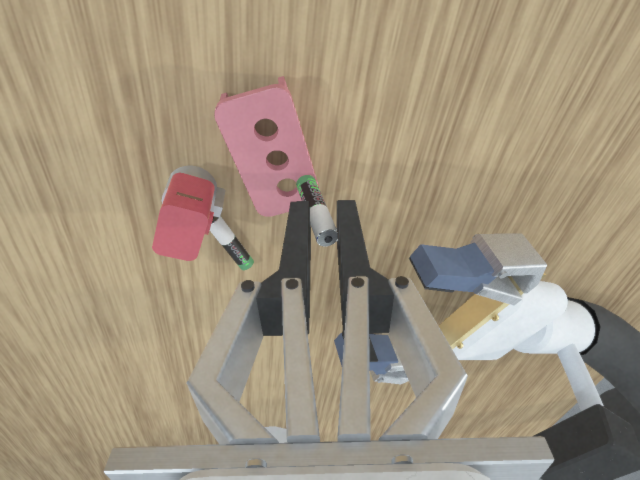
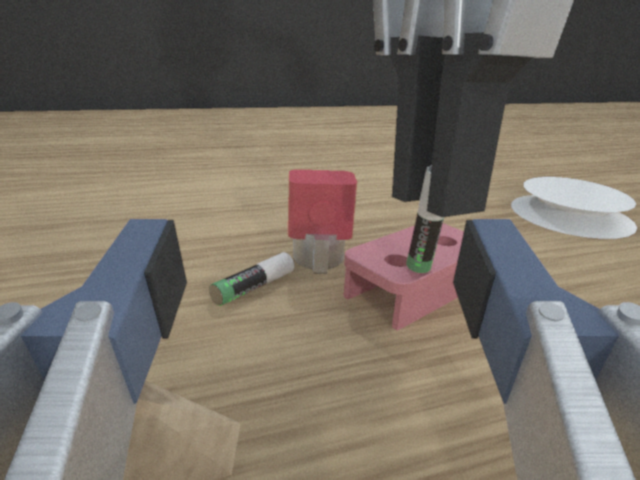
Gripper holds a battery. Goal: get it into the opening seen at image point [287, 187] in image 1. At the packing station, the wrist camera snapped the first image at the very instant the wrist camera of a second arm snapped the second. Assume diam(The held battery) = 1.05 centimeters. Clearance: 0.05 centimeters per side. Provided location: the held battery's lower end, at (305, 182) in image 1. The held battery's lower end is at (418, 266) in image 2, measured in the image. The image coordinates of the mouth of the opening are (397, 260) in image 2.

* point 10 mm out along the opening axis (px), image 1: (288, 198)
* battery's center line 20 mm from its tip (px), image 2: (428, 225)
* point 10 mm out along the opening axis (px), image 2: (400, 239)
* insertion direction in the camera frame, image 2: [-0.05, 0.90, 0.43]
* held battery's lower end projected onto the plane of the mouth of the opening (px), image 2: (418, 269)
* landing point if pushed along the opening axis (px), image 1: (305, 181)
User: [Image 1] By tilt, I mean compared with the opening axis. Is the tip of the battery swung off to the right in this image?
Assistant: No.
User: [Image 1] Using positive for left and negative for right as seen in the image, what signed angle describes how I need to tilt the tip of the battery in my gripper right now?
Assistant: -9°
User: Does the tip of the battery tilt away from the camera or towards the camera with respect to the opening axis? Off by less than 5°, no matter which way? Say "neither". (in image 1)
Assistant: neither
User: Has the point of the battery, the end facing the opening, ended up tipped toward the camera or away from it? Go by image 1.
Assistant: Toward the camera
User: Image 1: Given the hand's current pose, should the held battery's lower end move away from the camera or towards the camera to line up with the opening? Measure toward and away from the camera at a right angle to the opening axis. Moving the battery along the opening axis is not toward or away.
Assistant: away
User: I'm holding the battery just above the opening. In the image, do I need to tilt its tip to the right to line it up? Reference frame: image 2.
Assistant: Yes
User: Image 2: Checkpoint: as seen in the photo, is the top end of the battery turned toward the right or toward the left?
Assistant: right
